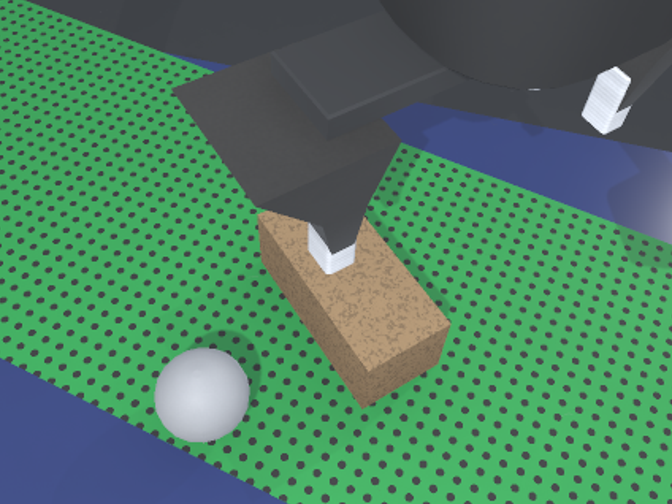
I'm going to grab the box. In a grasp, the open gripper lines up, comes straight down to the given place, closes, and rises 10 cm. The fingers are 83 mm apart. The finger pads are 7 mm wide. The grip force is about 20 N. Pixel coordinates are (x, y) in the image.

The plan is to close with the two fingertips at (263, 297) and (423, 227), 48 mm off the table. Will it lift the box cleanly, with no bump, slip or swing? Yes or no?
No
